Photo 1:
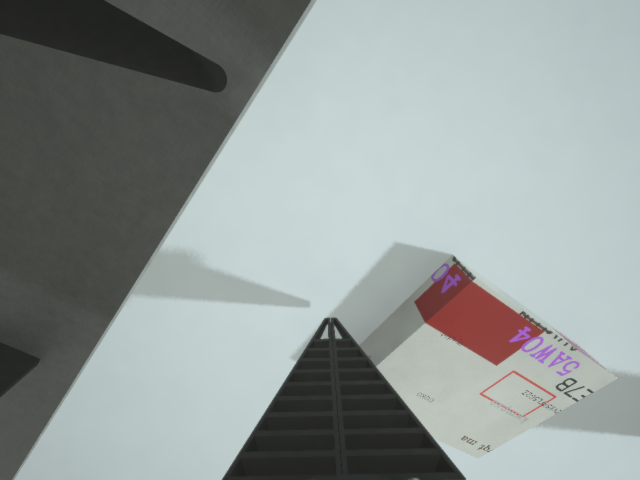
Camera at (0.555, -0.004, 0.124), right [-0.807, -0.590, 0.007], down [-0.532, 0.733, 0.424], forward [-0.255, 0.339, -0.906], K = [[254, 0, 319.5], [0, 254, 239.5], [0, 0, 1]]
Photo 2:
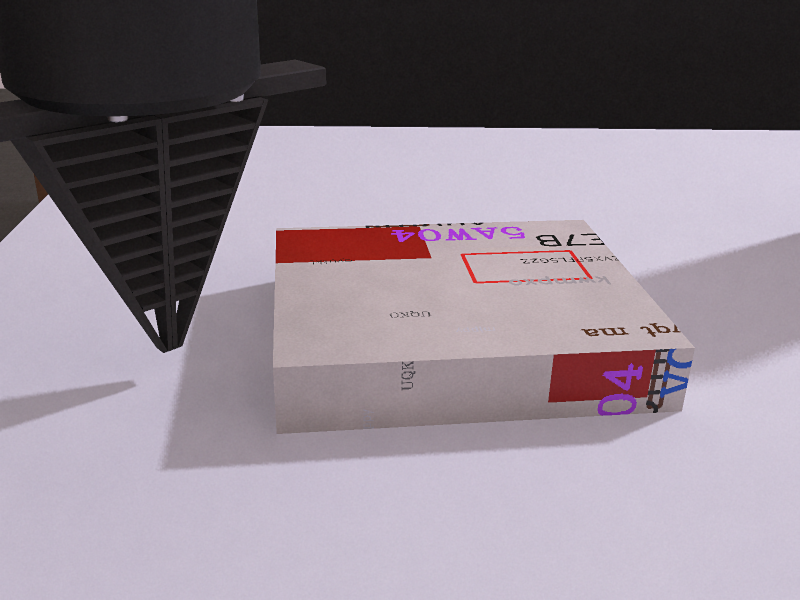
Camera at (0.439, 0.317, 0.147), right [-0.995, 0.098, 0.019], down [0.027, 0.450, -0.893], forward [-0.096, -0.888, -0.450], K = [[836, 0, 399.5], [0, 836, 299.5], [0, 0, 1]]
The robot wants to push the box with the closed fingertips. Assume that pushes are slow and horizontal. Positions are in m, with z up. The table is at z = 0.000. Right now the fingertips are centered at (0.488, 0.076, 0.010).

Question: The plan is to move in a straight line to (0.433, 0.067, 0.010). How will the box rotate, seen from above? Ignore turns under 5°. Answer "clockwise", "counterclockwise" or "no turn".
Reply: no turn

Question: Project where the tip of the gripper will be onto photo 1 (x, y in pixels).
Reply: (410, 350)
